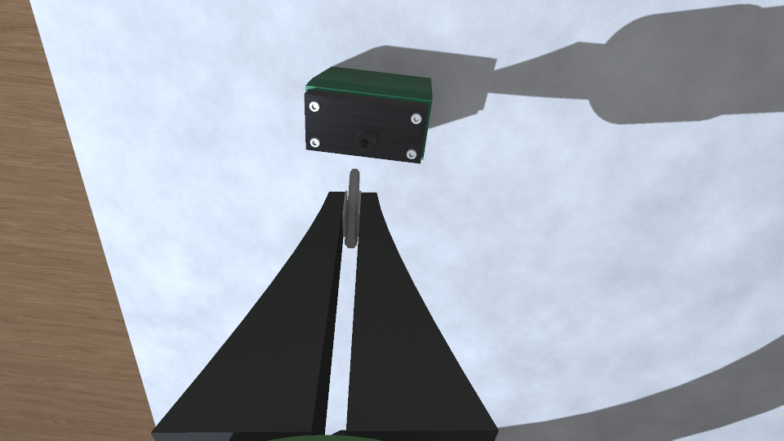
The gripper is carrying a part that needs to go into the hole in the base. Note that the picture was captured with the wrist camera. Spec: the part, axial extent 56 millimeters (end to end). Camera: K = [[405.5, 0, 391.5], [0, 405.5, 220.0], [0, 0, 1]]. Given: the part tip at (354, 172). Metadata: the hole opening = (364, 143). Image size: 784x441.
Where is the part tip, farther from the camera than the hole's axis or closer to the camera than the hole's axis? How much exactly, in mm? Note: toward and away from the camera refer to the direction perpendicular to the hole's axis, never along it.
4.0 mm farther
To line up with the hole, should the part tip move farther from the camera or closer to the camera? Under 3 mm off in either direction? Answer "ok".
closer
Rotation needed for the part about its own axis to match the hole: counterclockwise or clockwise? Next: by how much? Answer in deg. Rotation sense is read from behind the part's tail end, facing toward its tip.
Can't tell exactly from this view: probably between 10 deg clockwise and 19 deg counterclockwise. A closer look or another angle would help.
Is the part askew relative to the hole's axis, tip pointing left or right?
left
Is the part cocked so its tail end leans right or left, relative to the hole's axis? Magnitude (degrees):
8 deg right
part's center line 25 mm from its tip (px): (353, 199)
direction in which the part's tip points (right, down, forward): [-0.05, -0.57, 0.82]
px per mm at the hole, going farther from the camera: 1.7
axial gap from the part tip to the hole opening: 25.4 mm
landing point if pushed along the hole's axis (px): (362, 150)
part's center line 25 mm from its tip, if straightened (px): (345, 198)
